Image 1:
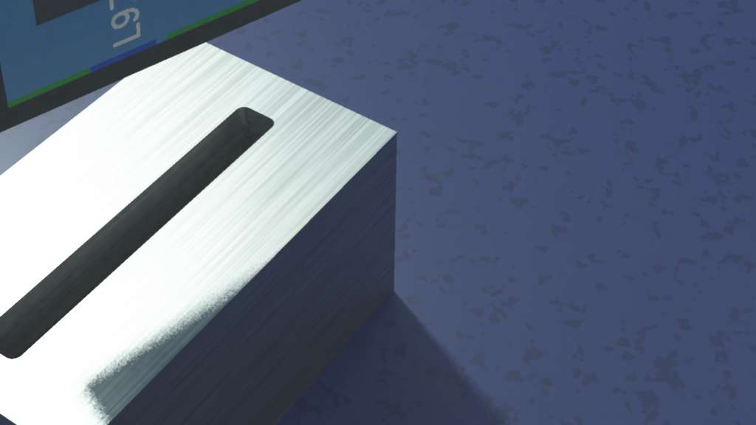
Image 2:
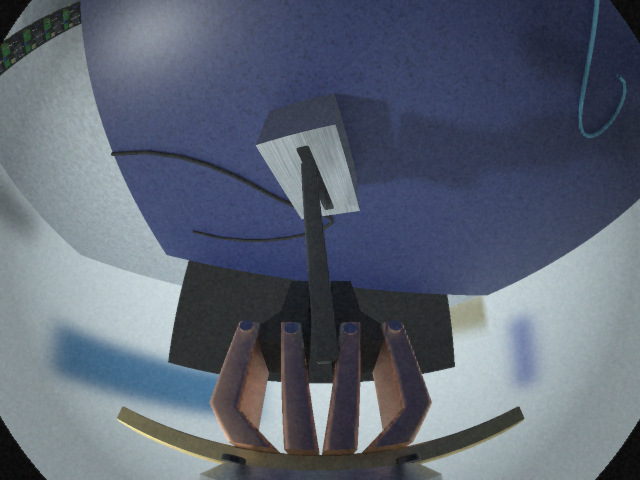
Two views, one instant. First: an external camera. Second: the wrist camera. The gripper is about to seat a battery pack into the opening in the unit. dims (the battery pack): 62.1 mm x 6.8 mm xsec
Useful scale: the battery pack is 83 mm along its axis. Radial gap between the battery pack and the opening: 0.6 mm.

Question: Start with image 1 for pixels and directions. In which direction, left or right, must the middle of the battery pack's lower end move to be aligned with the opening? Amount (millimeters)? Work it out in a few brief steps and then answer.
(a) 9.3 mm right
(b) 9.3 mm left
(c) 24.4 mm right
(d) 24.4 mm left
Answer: Leading end at (168, 44), opening at (139, 221)
Gap along the axis ≈ 28.7 mm
Pushed straight in, it lands at (189, 178)
Its miss has a component of 57.3 px right
Scale that way ≈ 6.13 px/mm
Offset = 57.3 / 6.13 = 9.3 mm
Answer: b
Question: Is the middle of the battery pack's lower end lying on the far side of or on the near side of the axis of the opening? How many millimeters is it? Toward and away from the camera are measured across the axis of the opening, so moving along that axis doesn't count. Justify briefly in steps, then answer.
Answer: Image 1: leading end at (168, 44), opening at (139, 221)
Image 2: leading end at (310, 204), opening at (317, 182)
Let g be the gap along the axis, d the offset away from image 1's camera, and s the offset to the right in image 1
s ≈ 9.3 mm
In image 1 it looks 25.2 mm out along the axis: 0.69 g + 0.72 d - 0.02 s = 25.2
In image 2 it looks 12.6 mm out along the axis: 0.72 g - 0.26 d - 0.64 s = 12.6
Solving: g = 28.6 mm, d = 7.8 mm
Answer: 7.8 mm to the far side
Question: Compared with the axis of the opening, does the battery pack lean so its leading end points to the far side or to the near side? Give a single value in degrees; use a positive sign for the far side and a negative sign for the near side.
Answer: 6
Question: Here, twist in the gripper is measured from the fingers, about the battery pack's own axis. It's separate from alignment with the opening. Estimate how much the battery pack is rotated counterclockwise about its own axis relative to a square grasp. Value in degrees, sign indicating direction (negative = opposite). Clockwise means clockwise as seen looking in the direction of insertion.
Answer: 0
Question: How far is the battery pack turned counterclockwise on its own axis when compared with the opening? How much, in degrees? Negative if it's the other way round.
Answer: -17
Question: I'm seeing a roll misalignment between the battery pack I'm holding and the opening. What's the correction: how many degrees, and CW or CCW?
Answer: 17° CCW
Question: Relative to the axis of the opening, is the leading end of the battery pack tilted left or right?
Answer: left
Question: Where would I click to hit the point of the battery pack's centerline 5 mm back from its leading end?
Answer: (168, 20)
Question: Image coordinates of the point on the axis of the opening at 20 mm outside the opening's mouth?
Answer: (120, 131)
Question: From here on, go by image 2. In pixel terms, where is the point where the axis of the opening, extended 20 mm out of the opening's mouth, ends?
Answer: (316, 205)
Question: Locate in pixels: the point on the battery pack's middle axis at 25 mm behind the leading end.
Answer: (313, 242)
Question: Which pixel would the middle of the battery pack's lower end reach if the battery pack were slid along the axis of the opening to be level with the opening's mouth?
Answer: (312, 169)
